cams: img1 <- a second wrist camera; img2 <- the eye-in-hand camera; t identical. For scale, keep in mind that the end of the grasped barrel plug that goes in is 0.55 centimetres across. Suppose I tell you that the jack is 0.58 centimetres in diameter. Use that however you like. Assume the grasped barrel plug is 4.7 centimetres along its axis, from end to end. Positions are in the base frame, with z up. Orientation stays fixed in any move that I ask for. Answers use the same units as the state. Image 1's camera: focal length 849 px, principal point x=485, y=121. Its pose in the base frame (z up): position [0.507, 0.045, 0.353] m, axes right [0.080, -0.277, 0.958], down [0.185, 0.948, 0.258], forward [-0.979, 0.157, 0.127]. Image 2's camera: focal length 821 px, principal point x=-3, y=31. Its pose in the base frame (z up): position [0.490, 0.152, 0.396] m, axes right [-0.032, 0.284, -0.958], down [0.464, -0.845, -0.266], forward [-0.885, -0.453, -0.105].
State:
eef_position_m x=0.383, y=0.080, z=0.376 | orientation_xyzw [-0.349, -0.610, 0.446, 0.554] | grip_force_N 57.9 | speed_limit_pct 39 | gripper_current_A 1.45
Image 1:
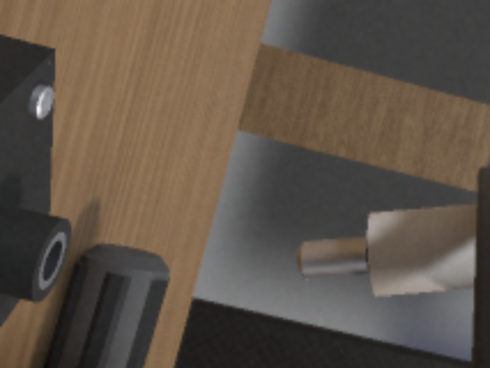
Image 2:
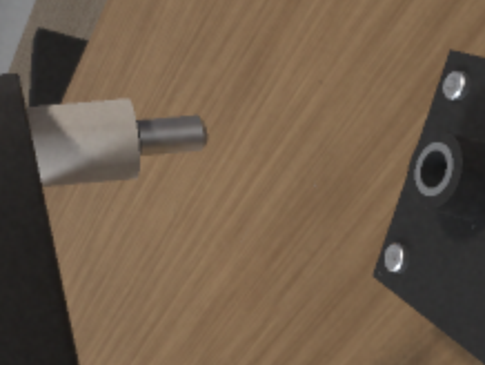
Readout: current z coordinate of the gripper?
0.376 m

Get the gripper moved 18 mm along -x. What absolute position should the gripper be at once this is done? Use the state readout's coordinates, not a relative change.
x=0.365, y=0.080, z=0.376

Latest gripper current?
1.45 A

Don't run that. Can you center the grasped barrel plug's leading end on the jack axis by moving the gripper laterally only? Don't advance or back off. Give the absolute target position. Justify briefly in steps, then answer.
Now at x=0.383, y=0.080, z=0.376
Move by x=0.004, y=0.007, z=0.000
x: 0.383 + 0.004 = 0.387
y: 0.080 + 0.007 = 0.087
z: 0.376 + 0.000 = 0.376
Answer: x=0.387, y=0.087, z=0.376
